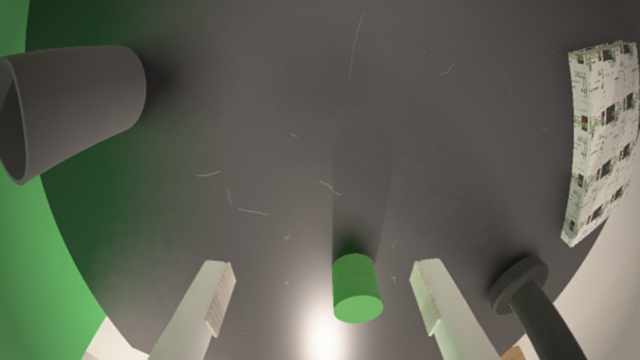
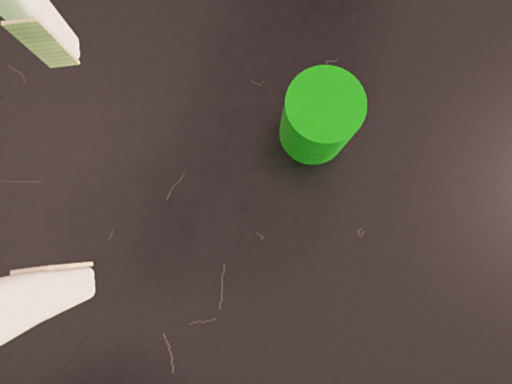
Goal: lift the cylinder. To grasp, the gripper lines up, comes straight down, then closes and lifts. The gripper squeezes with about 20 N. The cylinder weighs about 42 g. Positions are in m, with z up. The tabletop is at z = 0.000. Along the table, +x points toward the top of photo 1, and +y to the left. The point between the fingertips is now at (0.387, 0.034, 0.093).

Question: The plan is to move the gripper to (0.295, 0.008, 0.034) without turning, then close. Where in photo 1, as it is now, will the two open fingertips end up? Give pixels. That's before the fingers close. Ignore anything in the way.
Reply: (313, 300) and (395, 296)

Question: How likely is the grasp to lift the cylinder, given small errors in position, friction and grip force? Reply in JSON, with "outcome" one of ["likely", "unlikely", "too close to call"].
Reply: {"outcome": "likely"}

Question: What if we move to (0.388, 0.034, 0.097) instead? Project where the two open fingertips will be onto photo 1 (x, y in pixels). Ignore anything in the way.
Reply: (229, 278) and (415, 276)

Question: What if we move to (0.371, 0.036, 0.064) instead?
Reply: (252, 251) and (383, 251)
